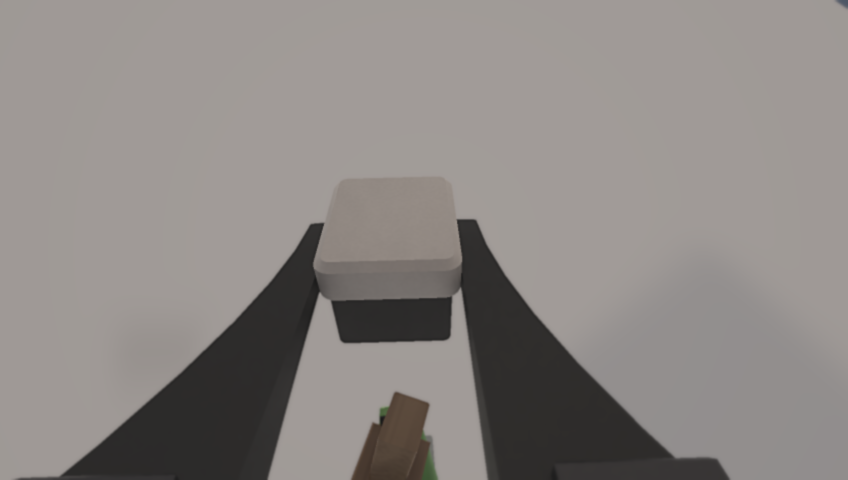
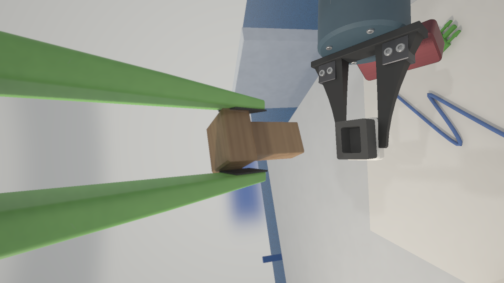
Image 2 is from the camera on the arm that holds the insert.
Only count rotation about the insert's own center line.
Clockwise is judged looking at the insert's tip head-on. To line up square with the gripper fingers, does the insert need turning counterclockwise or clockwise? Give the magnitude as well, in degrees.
18° counterclockwise
